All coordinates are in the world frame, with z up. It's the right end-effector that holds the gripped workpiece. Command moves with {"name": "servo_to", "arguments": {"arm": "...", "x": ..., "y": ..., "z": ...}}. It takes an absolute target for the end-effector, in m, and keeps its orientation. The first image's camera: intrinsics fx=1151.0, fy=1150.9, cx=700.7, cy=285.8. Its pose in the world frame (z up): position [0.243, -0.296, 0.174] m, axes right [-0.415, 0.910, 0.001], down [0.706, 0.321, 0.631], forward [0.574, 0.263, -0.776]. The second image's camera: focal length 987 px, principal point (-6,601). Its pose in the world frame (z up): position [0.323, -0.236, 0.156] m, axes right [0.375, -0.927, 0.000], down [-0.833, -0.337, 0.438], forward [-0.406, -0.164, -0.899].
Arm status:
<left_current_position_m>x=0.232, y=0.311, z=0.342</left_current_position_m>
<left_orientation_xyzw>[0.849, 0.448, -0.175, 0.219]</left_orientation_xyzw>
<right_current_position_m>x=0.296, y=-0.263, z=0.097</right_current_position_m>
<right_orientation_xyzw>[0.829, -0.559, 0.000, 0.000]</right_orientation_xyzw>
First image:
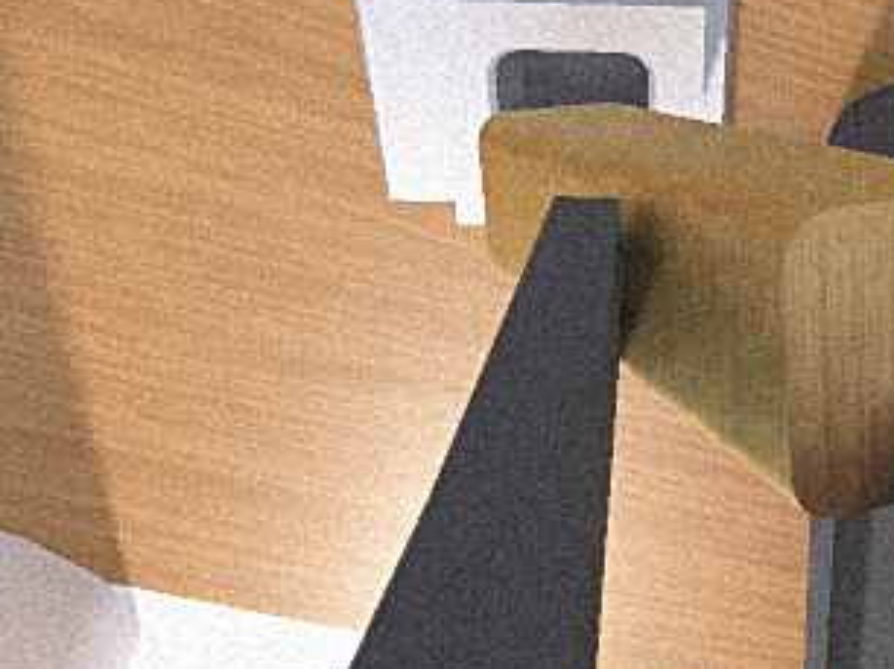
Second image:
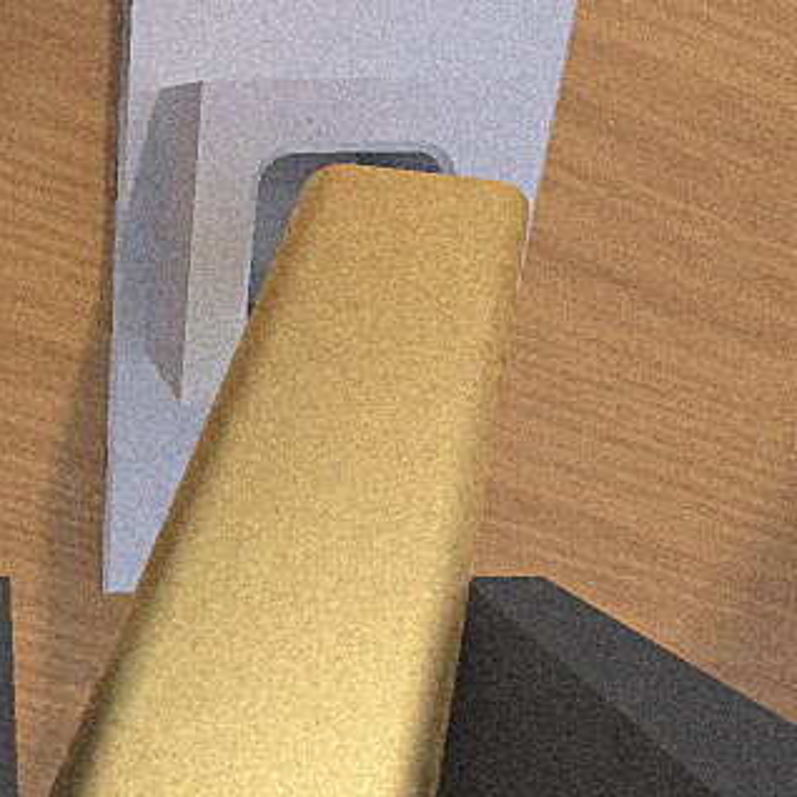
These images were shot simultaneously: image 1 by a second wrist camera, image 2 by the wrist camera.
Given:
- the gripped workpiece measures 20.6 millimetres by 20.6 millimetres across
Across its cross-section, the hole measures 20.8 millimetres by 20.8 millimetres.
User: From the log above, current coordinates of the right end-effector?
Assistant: x=0.296, y=-0.263, z=0.097
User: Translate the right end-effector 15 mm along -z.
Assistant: {"name": "servo_to", "arguments": {"arm": "right", "x": 0.296, "y": -0.263, "z": 0.082}}
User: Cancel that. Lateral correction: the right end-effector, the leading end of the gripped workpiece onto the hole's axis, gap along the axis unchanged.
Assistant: {"name": "servo_to", "arguments": {"arm": "right", "x": 0.296, "y": -0.263, "z": 0.097}}
